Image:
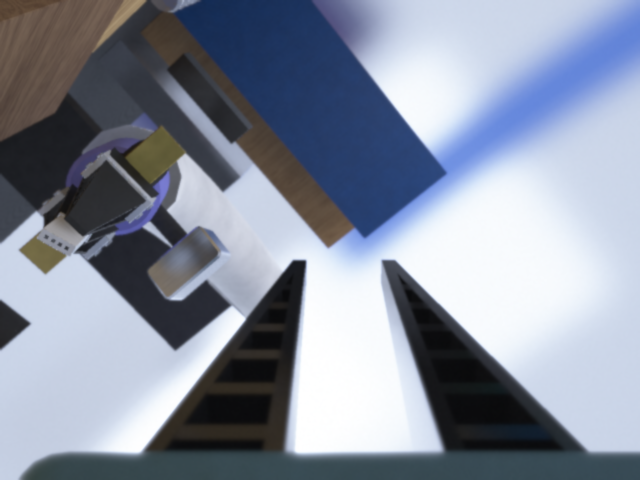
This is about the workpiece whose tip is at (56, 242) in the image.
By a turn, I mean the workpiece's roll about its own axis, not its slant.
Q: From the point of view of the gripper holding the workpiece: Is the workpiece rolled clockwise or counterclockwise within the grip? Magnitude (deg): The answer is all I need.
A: clockwise, 15.4°
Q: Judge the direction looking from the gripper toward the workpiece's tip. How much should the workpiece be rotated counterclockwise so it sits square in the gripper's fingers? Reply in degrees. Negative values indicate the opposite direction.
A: 15.4
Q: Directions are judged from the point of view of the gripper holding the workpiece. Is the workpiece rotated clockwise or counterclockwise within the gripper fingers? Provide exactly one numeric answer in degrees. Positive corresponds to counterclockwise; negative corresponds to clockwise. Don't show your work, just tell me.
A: -15.4
